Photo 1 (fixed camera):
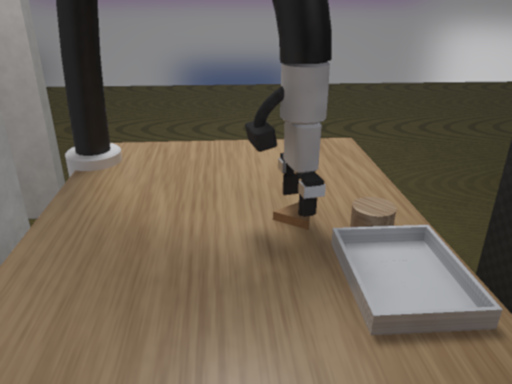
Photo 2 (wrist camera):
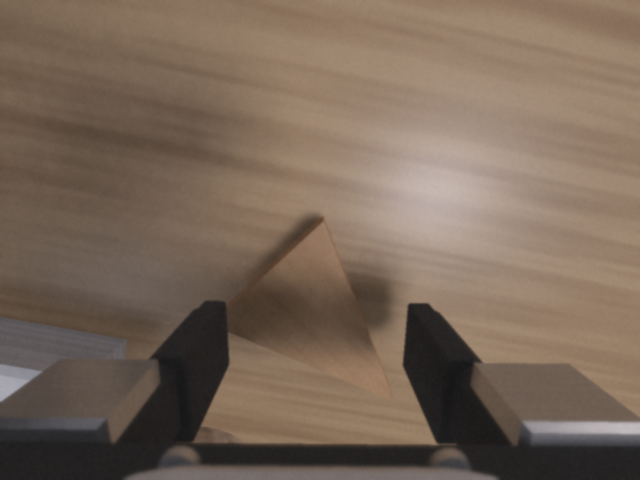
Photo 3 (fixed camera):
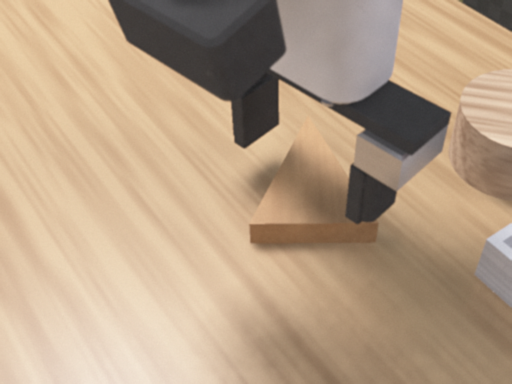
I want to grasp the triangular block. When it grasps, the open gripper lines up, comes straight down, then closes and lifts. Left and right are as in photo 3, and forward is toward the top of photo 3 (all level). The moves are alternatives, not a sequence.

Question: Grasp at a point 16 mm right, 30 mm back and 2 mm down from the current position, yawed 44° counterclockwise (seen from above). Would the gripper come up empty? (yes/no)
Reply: yes

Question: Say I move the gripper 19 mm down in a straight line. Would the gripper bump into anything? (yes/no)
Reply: yes

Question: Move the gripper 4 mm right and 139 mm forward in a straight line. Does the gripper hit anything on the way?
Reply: No.

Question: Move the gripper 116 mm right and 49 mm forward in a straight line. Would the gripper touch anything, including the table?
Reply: Yes

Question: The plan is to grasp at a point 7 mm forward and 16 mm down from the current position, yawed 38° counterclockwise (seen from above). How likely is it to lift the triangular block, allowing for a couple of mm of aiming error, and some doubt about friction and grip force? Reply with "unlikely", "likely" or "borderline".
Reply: likely

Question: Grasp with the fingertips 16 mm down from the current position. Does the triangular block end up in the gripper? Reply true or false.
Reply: false

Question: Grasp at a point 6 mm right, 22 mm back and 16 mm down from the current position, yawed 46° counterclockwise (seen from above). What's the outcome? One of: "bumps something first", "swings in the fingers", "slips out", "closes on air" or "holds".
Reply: bumps something first

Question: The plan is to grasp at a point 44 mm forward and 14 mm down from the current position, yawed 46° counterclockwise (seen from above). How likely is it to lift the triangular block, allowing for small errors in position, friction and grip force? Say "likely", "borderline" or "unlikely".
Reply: likely

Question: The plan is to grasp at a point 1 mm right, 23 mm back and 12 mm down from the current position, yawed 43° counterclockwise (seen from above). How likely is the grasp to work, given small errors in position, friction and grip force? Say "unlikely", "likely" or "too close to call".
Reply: too close to call

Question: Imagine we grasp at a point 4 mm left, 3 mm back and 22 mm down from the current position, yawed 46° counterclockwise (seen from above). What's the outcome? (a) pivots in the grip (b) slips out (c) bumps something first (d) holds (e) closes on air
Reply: c

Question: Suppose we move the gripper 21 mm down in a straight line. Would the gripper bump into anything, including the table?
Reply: Yes.
